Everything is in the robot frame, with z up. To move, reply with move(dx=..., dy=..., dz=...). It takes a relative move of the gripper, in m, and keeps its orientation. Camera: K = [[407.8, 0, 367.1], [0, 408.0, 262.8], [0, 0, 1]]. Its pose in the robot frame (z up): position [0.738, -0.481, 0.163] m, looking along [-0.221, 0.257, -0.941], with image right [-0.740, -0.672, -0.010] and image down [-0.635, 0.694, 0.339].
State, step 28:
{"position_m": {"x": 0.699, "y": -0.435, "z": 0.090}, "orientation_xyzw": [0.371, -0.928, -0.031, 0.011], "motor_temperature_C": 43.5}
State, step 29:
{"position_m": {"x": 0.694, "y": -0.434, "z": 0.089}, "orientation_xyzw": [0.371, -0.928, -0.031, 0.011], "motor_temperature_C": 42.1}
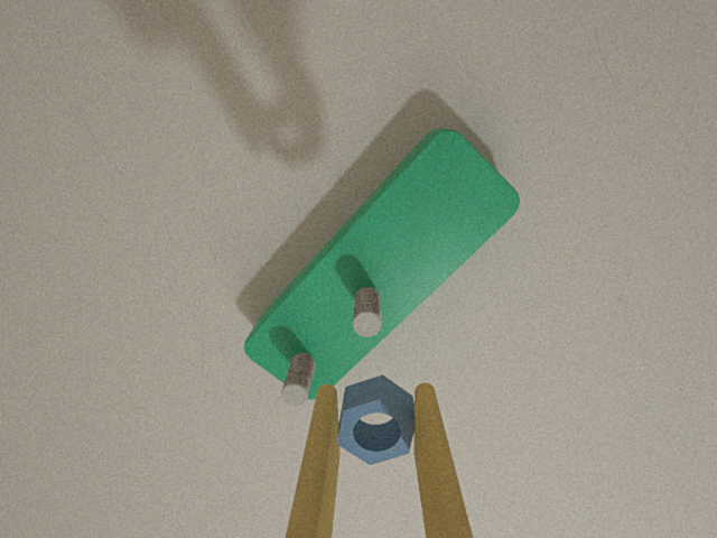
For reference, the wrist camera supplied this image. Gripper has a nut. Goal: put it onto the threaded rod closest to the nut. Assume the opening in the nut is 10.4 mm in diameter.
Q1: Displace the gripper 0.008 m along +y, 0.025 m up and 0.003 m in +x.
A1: move(dx=0.003, dy=0.008, dz=0.025)
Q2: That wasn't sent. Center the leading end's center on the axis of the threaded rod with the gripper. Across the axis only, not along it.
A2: move(dx=0.001, dy=0.003, dz=0.000)
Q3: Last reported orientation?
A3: [0.371, -0.928, -0.031, 0.011]
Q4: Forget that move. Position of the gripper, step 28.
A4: {"x": 0.699, "y": -0.435, "z": 0.090}
